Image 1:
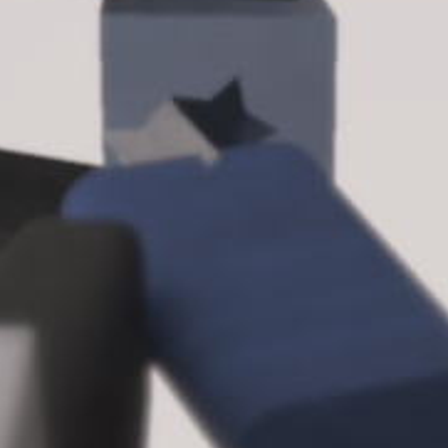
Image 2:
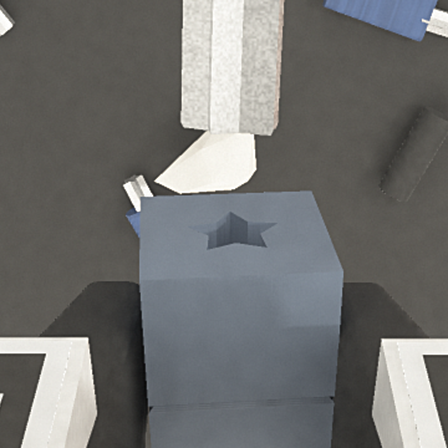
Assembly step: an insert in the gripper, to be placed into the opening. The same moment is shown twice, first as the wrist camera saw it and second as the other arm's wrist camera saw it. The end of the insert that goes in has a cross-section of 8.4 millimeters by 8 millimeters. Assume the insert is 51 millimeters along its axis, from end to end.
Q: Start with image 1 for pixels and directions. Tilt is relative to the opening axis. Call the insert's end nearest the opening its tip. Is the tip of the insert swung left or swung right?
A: It's swung left.
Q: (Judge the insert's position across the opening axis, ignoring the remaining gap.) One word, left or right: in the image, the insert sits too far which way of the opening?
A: left
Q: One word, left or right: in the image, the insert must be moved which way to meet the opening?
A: right
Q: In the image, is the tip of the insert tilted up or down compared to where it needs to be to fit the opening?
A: up
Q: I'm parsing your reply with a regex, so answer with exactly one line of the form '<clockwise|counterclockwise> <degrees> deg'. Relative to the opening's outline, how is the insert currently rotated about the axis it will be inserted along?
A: counterclockwise 6 deg
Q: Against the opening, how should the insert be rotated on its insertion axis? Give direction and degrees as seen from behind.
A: Clockwise 6°
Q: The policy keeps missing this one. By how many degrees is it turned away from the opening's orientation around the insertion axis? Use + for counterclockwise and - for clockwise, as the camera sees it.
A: 6°
